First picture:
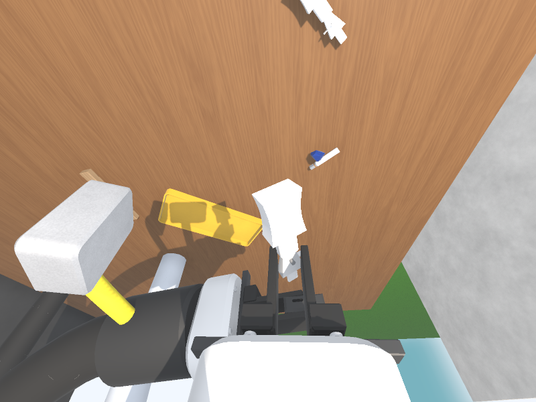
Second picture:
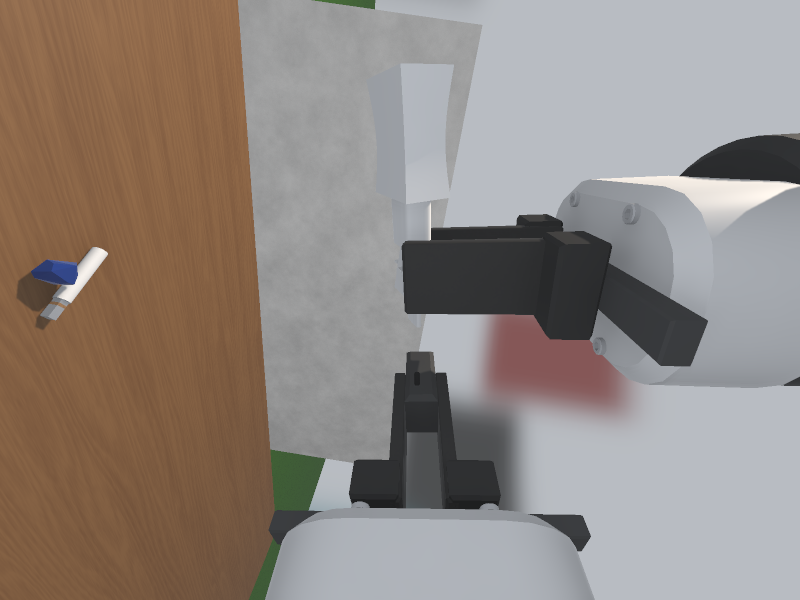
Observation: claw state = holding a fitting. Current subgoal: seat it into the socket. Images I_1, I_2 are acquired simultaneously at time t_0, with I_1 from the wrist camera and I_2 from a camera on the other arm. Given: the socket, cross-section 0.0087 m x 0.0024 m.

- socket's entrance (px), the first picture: (297, 300)
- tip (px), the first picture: (292, 278)
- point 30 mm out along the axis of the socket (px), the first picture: (295, 276)
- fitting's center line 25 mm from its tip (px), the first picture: (288, 255)
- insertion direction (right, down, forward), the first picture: [0.13, 0.82, 0.55]
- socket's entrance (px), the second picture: (417, 378)
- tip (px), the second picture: (414, 322)
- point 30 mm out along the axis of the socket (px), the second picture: (415, 315)
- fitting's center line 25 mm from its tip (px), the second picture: (412, 258)
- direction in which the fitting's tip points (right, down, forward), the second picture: [0.05, 0.88, 0.48]
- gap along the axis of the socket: 28.0 mm
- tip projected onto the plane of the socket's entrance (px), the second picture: (416, 381)
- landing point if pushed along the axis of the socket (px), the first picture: (295, 300)
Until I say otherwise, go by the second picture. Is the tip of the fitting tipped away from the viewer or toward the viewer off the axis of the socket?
away
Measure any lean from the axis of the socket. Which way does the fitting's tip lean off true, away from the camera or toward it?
Away
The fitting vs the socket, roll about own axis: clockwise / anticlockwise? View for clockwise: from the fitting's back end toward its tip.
anticlockwise
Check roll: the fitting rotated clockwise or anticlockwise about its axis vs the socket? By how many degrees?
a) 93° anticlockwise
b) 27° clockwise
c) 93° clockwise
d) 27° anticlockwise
d
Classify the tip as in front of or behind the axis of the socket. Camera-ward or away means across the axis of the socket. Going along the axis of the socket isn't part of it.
in front
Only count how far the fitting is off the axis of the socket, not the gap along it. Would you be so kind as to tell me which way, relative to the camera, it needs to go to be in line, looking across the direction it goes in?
Away from the camera
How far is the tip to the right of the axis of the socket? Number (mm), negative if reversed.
-0.2
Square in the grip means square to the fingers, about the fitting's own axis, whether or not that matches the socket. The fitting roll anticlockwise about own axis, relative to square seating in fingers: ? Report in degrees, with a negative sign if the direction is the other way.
31
